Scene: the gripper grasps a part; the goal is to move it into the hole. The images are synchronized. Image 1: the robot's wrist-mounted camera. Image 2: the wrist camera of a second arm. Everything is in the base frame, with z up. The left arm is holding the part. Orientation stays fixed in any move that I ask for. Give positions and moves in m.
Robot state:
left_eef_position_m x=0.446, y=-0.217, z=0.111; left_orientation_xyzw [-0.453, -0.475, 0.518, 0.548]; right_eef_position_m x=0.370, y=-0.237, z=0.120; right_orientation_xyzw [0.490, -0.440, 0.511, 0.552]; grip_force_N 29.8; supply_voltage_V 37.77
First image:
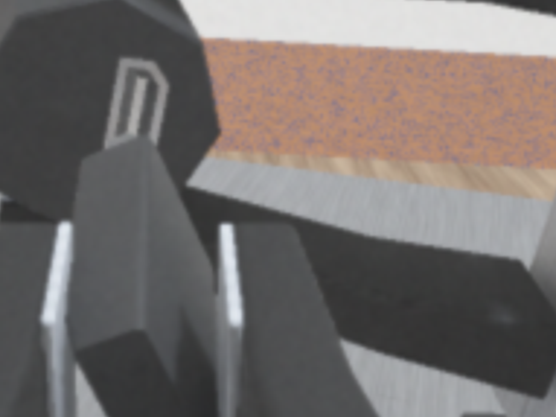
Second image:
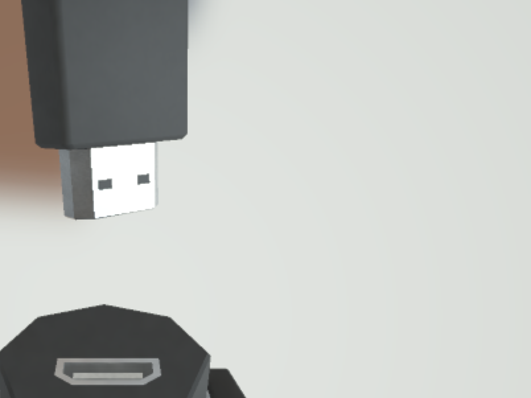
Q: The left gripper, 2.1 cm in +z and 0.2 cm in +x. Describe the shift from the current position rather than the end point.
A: x=0.002, y=0.000, z=0.021
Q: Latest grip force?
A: 29.8 N
